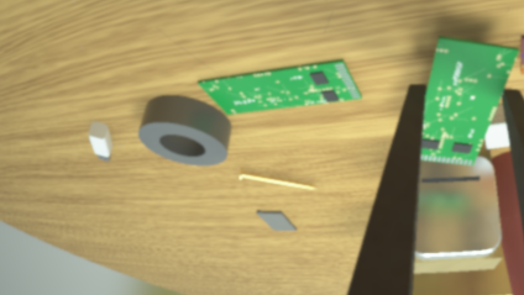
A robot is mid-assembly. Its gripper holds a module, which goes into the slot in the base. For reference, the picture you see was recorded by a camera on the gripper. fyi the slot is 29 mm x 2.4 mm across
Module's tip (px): (442, 161)
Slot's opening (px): (450, 179)
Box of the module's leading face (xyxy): [411, 156, 473, 165]
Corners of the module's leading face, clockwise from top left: (411, 156), (473, 163), (473, 165), (411, 159)
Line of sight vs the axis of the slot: 22°
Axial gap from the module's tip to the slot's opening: 21.6 mm
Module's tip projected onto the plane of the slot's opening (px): (440, 179)

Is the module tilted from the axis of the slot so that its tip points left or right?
Left

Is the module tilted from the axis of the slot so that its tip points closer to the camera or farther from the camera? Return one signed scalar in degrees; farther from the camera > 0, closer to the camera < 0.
-12

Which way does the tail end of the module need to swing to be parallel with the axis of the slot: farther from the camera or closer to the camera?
Closer

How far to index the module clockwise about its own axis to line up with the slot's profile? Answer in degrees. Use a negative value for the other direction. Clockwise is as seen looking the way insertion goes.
-5

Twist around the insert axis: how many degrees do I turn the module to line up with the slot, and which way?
5°, counterclockwise
